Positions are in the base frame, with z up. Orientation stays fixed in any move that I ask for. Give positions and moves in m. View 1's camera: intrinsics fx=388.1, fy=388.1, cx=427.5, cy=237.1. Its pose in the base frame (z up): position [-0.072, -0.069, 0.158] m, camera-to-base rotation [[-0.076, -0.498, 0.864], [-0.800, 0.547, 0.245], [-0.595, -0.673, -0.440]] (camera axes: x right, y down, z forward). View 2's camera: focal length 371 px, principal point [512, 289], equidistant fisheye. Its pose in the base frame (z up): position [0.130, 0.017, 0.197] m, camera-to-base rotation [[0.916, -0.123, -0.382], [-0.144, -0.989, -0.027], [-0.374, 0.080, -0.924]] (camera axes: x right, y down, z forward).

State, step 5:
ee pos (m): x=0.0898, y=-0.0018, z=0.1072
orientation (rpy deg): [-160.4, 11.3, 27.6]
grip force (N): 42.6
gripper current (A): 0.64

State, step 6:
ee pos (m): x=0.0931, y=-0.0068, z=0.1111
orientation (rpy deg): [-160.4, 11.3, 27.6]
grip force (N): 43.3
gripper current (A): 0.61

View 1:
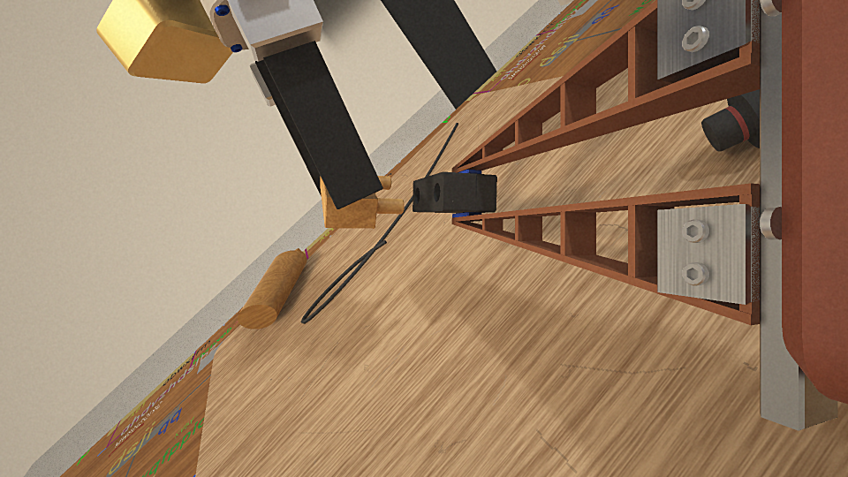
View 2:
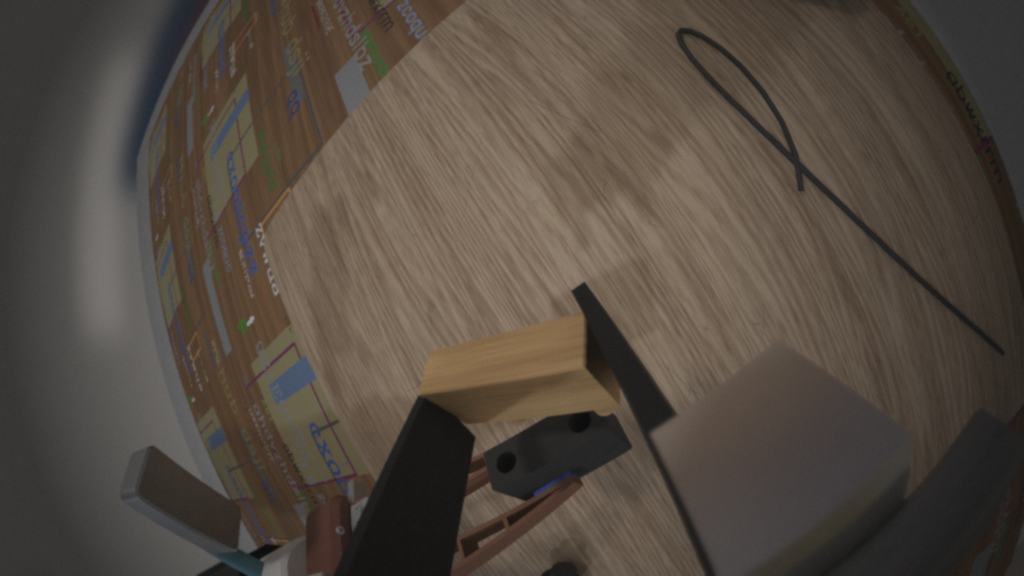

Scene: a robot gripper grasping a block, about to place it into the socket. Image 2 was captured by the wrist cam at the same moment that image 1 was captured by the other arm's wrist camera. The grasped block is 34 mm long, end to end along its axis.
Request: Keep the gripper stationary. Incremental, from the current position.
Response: x=0.0000, y=0.0000, z=0.0000
